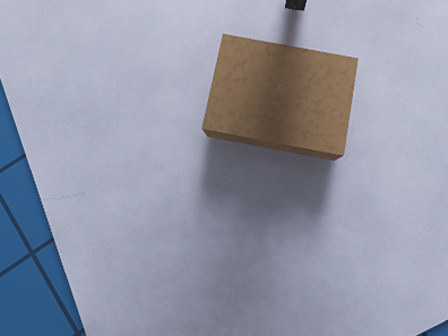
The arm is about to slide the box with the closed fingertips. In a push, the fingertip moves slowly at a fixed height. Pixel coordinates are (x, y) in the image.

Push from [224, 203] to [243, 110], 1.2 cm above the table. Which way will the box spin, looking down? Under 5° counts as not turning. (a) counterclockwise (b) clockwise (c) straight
b
